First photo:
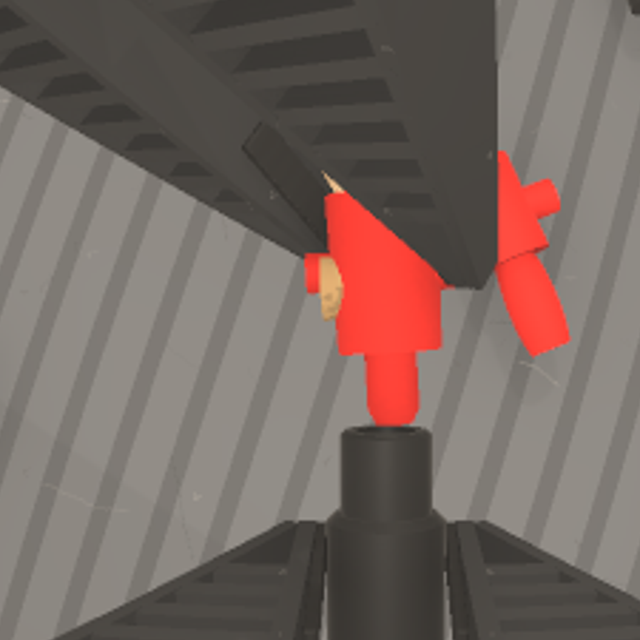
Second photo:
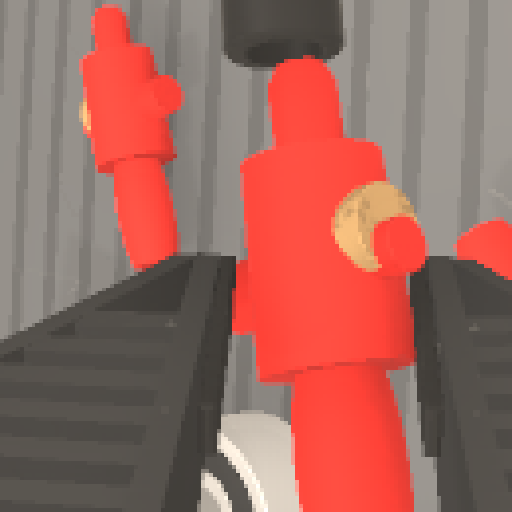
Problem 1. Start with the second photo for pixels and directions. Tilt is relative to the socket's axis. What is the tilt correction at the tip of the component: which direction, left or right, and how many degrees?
Right, 3°
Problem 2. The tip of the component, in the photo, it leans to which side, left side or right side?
left
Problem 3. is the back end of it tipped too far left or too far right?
right
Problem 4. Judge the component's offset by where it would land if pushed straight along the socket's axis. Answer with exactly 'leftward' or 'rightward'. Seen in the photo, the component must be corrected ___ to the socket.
leftward
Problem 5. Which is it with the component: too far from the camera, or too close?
Too far from the camera, 2.4 mm.
